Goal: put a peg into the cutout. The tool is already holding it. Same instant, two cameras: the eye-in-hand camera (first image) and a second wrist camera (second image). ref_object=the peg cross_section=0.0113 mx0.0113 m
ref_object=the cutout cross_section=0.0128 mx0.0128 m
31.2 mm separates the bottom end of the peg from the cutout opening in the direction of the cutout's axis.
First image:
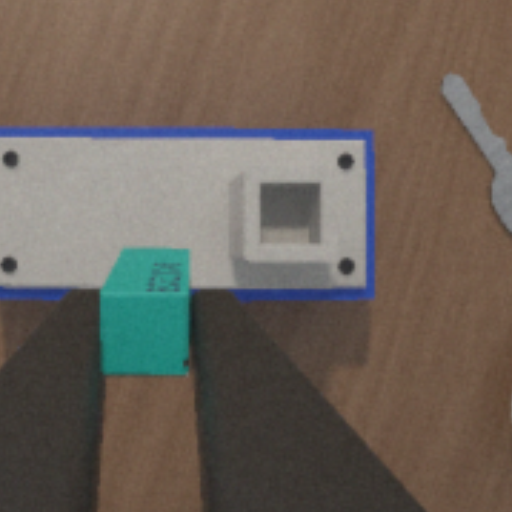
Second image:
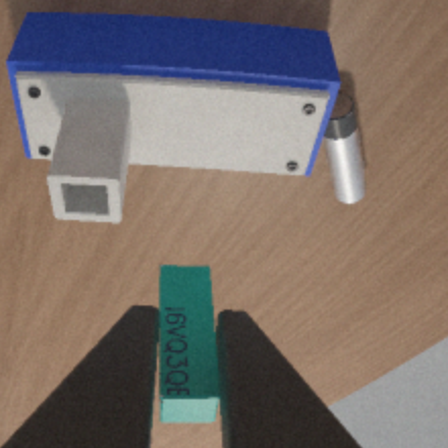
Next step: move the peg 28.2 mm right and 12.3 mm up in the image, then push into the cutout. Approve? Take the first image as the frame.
Not yet. Tilt the peg's rear end 3.3 degrees right and 9.5 degrees up in the image, pivoting on its tip. Then make that move, and guide it straight in.
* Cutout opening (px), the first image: [290, 213]
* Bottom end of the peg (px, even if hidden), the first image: [157, 280]
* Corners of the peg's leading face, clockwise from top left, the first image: [126, 250], [187, 250], [187, 310], [126, 310]
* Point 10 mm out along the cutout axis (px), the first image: [299, 212]
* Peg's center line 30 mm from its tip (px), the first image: [146, 328]
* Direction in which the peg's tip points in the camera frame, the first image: [0.06, -0.08, 1.00]
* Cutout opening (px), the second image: [85, 200]
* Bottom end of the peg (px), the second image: [183, 280]
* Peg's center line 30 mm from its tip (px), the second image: [188, 395]
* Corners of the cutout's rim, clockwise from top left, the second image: [60, 184], [106, 186], [108, 215], [65, 212]
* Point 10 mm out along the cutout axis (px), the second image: [80, 229]
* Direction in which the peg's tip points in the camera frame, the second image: [-0.03, -0.70, 0.71]
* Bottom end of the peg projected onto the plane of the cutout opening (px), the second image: [188, 177]
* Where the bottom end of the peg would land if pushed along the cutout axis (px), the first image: [155, 273]

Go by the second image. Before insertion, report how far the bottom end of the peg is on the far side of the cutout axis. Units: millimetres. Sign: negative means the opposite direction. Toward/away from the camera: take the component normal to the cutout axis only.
-14.8

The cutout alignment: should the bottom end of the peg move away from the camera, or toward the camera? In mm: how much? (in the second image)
Away, 14.8 mm

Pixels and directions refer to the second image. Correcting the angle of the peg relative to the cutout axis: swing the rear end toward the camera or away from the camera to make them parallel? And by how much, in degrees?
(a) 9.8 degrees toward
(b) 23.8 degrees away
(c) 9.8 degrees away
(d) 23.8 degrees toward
c

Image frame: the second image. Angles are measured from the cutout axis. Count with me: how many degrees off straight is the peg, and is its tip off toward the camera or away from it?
9.8 degrees, away from the camera.
